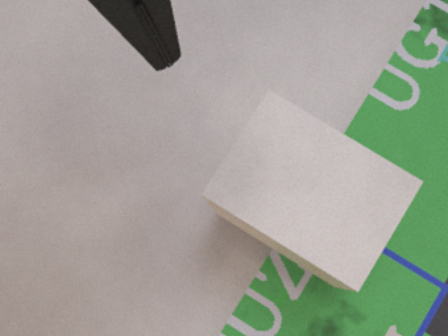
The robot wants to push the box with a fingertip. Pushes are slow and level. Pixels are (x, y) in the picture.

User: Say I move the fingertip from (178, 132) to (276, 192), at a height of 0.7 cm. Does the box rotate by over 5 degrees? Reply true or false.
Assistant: false

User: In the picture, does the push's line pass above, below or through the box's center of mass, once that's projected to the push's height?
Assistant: Through it

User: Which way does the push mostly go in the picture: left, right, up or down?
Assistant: right
